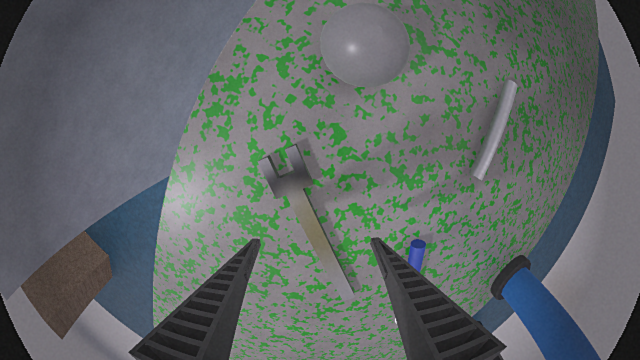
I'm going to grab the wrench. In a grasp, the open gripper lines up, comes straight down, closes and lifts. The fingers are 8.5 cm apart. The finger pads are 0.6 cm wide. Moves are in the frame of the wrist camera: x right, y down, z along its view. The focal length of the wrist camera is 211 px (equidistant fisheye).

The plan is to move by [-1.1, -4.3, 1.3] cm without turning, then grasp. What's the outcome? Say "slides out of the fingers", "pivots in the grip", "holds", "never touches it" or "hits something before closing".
holds
